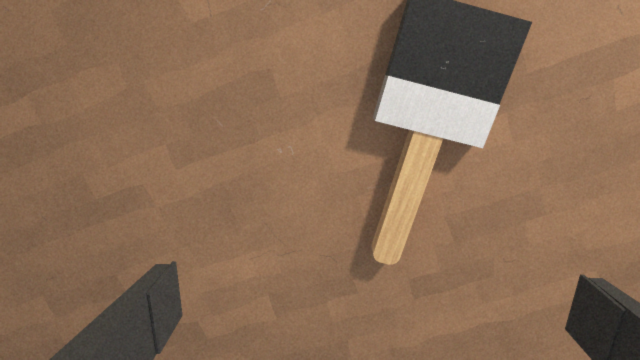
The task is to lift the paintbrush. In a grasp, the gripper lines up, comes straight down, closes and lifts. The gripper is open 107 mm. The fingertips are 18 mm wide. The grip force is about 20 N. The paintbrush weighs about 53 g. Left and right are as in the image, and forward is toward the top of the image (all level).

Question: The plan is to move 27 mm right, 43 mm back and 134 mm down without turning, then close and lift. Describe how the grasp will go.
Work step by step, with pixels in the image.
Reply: Open fingertips: (307, 224) and (469, 229)
Their height above the table: 6 mm
Way in: clear.
The fingers overlap it by 6 mm from their tips.
Width at the pads: 22 mm
Once gripped, the pads press on it head-on.
Weight: about 53 g
Center of mass: (432, 116), 75 mm horizontally from the middle of where it's gripped
The pads can hold that.
Answer: It's held firmly, and lifts cleanly.

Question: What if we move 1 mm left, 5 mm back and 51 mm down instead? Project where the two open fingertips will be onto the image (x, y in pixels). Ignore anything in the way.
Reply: (228, 225) and (488, 233)

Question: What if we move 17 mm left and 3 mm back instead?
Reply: (122, 295) and (507, 309)

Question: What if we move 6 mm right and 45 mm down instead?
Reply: (241, 220) and (514, 228)

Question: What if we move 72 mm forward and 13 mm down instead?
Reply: (166, 11) and (600, 18)

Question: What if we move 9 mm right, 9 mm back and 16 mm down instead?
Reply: (229, 281) and (560, 292)

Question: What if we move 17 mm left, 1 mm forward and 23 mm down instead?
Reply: (156, 244) and (474, 253)
